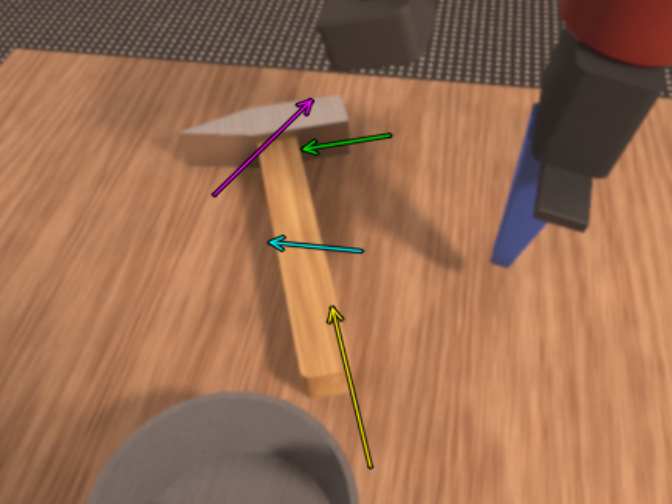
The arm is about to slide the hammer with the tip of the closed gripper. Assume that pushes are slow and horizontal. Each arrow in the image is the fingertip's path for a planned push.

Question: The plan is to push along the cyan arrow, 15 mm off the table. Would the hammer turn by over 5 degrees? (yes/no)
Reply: yes

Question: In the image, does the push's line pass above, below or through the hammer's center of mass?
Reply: Below it

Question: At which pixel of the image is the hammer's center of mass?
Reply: (282, 144)

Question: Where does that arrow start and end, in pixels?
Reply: From (361, 251) to (270, 242)
